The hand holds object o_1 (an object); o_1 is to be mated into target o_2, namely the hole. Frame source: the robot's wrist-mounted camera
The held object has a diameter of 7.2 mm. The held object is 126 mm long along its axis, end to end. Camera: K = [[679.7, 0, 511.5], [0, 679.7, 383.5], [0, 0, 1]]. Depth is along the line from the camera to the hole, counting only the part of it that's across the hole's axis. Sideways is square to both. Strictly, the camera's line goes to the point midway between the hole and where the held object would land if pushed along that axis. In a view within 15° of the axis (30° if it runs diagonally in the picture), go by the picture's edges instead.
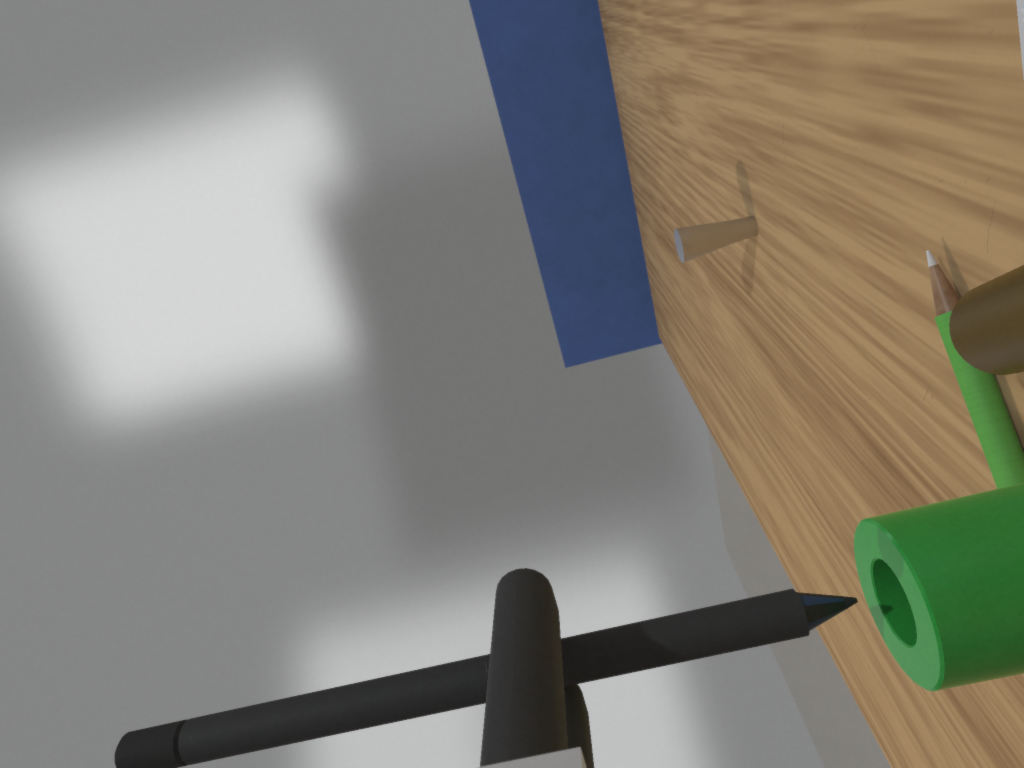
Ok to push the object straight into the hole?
Yes. It's lined up and straight, so guide it straight in.

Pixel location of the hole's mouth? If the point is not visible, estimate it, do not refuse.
(892, 601)

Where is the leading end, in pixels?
(856, 599)

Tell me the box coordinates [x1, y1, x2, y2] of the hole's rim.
[871, 559, 915, 646]

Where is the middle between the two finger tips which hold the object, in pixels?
(543, 653)

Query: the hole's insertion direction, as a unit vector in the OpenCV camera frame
[0.96, -0.25, -0.10]

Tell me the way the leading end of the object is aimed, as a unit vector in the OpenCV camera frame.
[0.96, -0.25, -0.10]

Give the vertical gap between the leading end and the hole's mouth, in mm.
4.8 mm

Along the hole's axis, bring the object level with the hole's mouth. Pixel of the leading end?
(887, 593)

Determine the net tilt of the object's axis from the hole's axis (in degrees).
0°
